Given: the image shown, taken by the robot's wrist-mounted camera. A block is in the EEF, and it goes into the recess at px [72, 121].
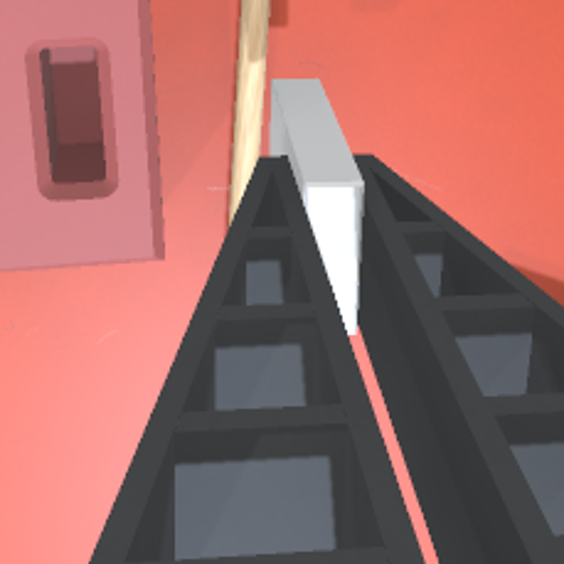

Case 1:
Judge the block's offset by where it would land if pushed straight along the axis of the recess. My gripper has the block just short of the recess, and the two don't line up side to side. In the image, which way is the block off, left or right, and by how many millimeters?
Right, 33 mm
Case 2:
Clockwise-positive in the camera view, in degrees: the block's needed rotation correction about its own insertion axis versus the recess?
-3°
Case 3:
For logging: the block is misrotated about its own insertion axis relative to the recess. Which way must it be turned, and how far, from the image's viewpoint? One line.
counterclockwise 3 degrees
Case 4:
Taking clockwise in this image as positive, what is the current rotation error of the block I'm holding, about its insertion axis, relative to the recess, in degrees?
+3°
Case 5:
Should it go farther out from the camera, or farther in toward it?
Farther in toward the camera, 7 mm.
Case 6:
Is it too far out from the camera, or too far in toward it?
Too far out from the camera, 7 mm.
